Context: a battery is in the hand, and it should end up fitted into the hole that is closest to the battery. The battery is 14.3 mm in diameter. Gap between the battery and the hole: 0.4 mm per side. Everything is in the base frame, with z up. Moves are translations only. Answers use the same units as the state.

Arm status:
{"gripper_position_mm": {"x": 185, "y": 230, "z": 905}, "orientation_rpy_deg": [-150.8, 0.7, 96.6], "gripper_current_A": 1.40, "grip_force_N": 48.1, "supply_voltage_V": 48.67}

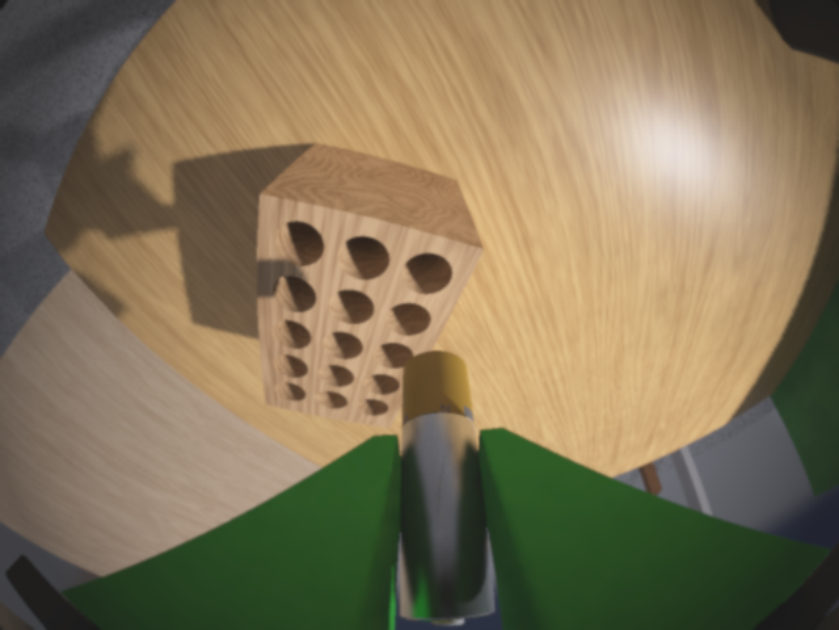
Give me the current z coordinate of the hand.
905
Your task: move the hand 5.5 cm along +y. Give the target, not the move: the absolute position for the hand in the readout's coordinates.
{"x": 185, "y": 285, "z": 905}
